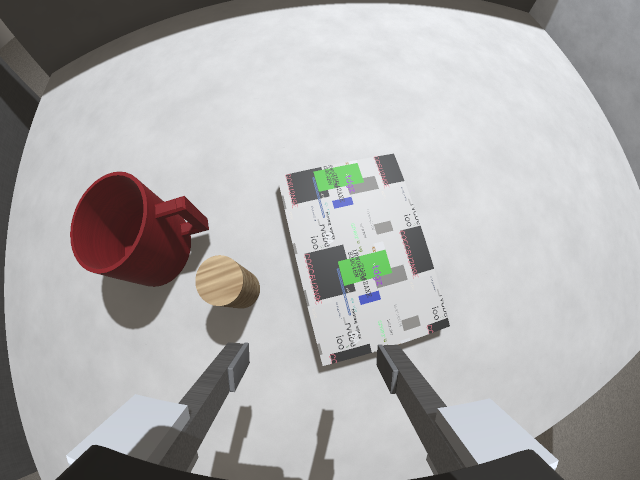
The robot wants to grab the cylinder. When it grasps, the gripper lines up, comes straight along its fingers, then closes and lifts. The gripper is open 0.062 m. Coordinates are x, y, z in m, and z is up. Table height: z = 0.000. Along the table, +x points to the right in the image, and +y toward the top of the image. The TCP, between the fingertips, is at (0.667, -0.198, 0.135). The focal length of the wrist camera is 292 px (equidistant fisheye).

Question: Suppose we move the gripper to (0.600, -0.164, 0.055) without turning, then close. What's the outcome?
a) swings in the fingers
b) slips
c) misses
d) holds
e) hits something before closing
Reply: d

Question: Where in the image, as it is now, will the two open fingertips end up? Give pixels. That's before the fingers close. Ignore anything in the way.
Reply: (192, 291) and (266, 295)

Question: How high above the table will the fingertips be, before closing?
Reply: 0.055 m

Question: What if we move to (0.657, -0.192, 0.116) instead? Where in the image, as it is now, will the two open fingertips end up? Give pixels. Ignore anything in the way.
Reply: (240, 336) and (352, 339)

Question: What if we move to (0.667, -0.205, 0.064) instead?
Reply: (270, 349) and (356, 350)

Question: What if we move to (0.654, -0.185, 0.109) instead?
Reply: (239, 323) and (346, 326)

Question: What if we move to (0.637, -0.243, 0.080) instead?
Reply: (225, 401) and (314, 407)
